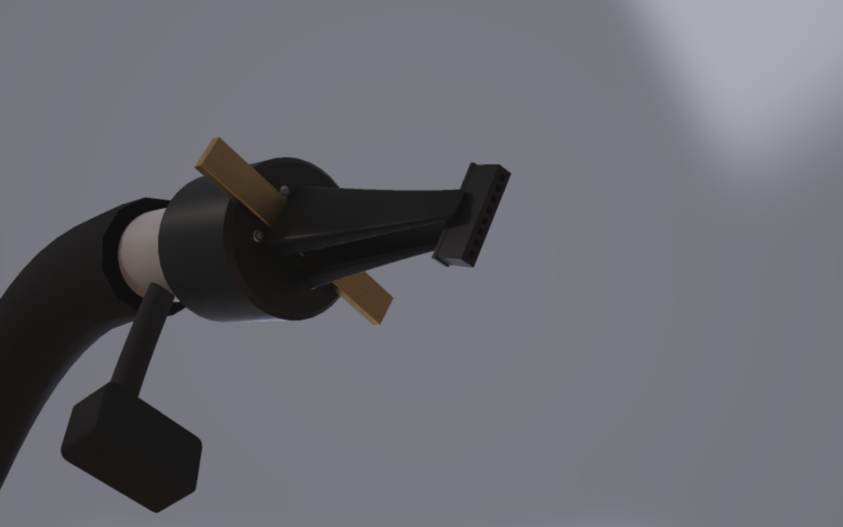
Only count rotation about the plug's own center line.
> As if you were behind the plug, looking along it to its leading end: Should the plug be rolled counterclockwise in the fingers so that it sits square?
yes

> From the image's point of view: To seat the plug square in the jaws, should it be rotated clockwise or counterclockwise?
clockwise

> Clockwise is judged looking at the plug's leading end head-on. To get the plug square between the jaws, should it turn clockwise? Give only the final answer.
yes
